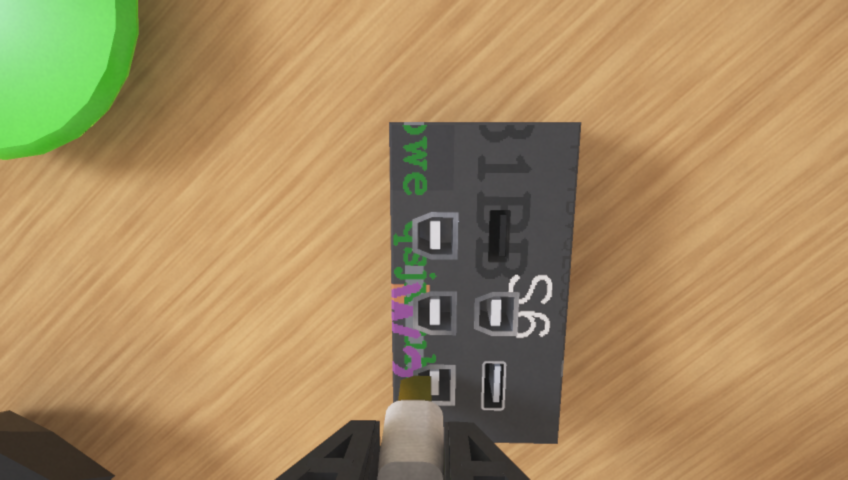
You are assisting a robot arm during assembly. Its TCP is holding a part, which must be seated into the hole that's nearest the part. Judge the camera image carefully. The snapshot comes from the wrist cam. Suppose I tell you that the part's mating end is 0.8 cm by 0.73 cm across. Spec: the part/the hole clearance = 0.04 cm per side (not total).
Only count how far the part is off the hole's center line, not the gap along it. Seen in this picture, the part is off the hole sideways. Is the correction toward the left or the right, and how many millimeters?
Toward the right, 4 mm

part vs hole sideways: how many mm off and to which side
4 mm, left

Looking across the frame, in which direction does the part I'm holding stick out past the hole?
To the left.
